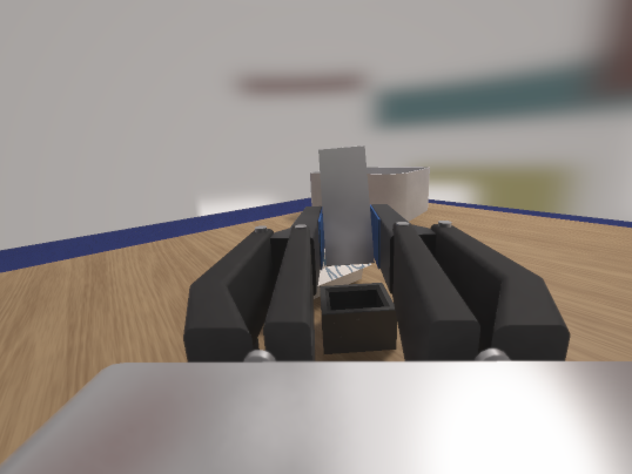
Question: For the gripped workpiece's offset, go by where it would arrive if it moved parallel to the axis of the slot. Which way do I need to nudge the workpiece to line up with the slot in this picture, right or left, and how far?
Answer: Right, 2.5 mm

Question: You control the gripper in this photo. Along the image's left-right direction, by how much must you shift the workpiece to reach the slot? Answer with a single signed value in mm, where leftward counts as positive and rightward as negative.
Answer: -2.5 mm

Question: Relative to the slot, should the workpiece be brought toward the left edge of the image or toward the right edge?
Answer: It should be brought toward the right edge.

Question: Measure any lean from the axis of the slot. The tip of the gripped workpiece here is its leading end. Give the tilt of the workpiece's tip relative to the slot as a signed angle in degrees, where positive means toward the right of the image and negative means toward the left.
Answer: +3°

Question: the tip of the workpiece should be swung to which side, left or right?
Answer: left

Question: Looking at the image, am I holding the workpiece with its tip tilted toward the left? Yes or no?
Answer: No

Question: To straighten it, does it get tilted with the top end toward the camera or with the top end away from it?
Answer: Top toward

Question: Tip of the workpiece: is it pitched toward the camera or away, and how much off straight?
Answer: Toward, 19°
